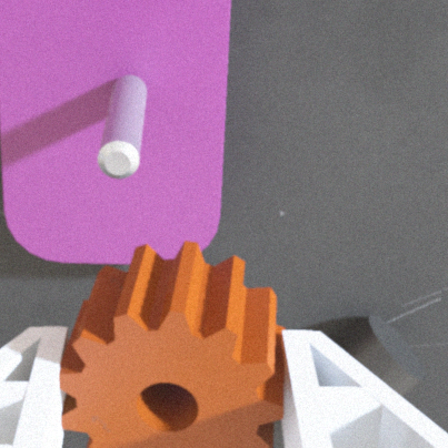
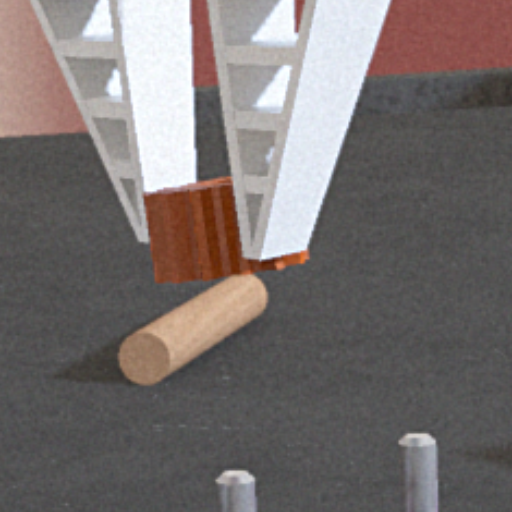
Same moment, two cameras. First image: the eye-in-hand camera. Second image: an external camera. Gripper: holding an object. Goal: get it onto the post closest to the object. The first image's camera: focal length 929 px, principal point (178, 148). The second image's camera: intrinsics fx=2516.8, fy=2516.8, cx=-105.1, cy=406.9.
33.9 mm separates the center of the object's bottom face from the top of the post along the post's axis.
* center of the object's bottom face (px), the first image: (182, 329)
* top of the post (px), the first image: (117, 163)
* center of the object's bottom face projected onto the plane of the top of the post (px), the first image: (182, 198)
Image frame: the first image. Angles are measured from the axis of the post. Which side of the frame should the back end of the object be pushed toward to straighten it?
Right
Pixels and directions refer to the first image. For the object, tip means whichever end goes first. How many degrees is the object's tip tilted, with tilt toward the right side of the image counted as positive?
6°
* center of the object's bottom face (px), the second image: (231, 270)
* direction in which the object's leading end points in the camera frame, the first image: [0.11, -0.41, 0.90]
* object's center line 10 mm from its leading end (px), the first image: (171, 386)
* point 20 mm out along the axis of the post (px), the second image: (229, 348)
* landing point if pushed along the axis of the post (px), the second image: (241, 489)
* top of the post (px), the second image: (235, 473)
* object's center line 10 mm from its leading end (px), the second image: (222, 204)
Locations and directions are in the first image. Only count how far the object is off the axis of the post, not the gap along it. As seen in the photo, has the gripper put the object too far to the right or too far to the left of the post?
It has put it too far to the right.
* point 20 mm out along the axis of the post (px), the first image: (107, 227)
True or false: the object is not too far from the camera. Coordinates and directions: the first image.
False
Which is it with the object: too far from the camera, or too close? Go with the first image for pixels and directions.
Too far from the camera, 4.9 mm.
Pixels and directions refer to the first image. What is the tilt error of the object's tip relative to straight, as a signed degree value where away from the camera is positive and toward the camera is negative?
-2°
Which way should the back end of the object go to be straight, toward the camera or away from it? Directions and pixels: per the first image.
Toward the camera, by 2°.
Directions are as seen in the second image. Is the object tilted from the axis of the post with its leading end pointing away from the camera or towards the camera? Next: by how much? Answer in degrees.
towards, 4 deg
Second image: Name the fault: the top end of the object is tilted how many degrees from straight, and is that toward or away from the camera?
4 degrees away from the camera
